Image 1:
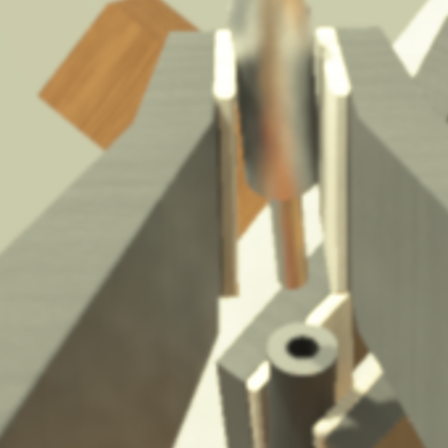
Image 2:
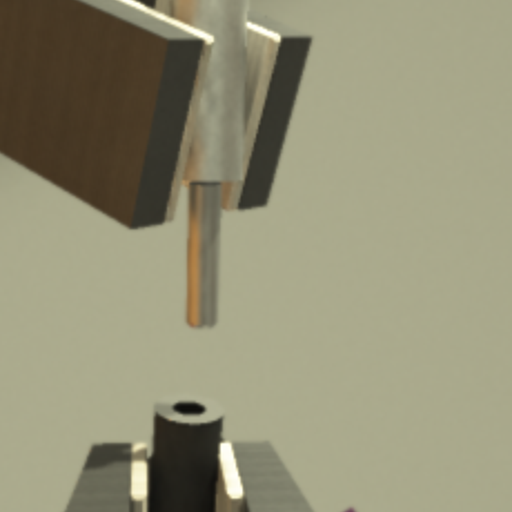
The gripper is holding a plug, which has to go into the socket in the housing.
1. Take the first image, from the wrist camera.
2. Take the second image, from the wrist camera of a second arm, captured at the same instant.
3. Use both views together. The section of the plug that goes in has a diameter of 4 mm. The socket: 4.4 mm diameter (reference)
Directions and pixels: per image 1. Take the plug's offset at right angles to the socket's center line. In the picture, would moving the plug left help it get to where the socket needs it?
No

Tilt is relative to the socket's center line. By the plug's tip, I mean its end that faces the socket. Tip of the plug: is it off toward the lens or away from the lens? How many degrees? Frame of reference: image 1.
Away from the lens, 8°

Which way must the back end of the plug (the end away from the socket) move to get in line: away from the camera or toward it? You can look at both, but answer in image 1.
Away from the camera

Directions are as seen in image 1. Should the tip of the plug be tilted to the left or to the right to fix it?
The tip should be tilted to the left.

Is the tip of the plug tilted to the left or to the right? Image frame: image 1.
The tip is tilted to the right.
